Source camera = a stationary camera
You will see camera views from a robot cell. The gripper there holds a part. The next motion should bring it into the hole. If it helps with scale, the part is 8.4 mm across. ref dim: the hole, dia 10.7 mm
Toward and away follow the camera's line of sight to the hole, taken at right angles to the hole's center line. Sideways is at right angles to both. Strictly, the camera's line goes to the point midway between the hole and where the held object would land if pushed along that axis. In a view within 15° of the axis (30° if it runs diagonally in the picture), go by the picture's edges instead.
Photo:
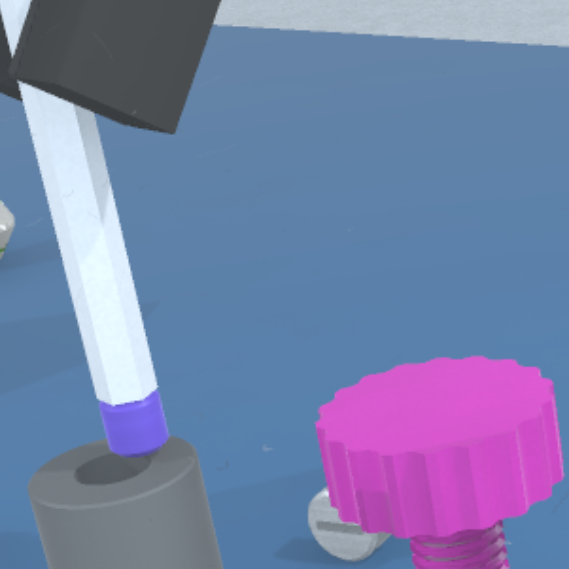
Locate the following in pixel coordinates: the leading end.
[140, 447]
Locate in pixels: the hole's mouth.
[112, 468]
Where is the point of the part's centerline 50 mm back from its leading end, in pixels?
[58, 104]
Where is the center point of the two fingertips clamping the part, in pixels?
[50, 98]
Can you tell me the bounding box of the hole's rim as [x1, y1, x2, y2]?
[74, 451, 150, 485]
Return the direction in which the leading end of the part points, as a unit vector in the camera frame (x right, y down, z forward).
[0.09, 0.90, 0.43]
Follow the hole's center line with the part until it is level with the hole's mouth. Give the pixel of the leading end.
[142, 454]
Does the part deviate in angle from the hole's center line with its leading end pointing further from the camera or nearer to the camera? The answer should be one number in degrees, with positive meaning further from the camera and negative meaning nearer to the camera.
0
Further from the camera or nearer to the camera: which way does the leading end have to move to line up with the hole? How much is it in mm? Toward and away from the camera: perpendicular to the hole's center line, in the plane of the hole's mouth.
Nearer, 2.3 mm
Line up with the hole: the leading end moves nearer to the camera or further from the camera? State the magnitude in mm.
Nearer, 2.3 mm
